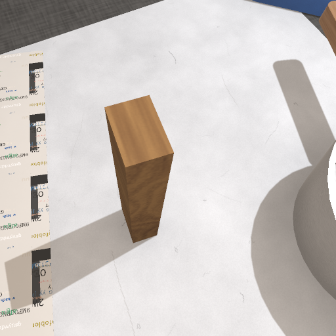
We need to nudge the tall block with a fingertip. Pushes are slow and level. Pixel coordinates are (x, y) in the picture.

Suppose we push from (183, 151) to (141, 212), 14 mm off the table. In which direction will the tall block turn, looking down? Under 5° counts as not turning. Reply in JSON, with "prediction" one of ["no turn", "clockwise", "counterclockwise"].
{"prediction": "counterclockwise"}
